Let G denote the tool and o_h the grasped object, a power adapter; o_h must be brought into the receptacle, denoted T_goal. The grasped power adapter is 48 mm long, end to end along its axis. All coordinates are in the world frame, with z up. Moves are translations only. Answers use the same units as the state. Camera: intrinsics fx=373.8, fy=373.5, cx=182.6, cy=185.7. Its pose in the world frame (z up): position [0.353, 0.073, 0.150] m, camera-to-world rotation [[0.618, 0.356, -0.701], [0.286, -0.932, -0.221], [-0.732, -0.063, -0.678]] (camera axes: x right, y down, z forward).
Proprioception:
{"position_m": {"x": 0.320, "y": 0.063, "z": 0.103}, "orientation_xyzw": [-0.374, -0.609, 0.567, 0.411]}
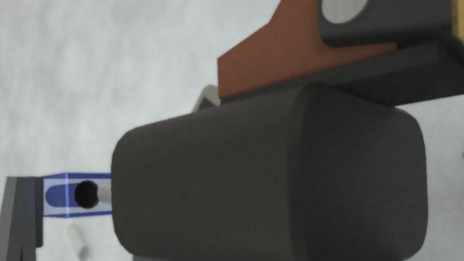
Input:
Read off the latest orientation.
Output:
[-0.374, -0.609, 0.567, 0.411]
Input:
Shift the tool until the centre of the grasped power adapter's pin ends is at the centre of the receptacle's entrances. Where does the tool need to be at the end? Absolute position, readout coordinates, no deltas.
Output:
{"x": 0.313, "y": 0.060, "z": 0.103}
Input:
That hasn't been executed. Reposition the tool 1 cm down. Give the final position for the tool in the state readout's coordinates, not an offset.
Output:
{"x": 0.320, "y": 0.063, "z": 0.093}
